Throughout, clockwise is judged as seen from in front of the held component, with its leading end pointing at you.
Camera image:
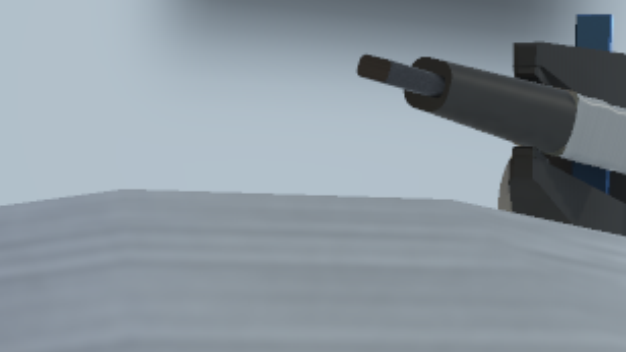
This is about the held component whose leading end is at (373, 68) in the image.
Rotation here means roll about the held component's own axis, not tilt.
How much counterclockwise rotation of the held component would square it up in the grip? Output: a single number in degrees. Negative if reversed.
+15.9
